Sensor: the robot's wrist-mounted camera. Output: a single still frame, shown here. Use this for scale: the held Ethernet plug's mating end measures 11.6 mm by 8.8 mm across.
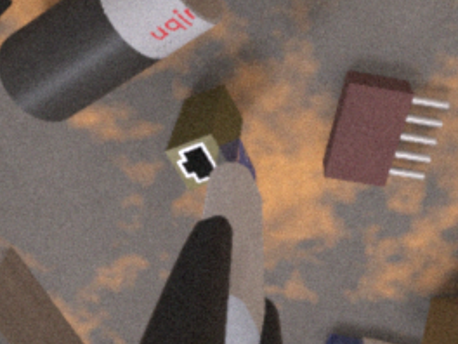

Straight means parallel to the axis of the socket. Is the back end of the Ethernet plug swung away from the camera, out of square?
No
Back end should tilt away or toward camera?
away
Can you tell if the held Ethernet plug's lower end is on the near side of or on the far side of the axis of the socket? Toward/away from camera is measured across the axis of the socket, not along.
near side
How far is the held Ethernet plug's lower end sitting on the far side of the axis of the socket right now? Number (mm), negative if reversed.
-14.5
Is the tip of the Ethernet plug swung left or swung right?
It's swung left.
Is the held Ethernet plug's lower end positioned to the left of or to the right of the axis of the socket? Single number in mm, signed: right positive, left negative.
10.8
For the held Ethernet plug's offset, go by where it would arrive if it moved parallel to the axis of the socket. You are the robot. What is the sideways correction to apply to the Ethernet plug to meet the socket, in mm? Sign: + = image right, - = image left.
-10.8 mm
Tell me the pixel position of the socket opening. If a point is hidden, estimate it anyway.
[200, 163]
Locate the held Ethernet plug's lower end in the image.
[237, 158]
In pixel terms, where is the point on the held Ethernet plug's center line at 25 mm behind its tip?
[233, 217]
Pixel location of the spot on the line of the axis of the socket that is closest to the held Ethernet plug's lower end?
[192, 191]
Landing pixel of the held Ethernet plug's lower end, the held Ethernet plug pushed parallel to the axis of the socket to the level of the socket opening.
[241, 131]
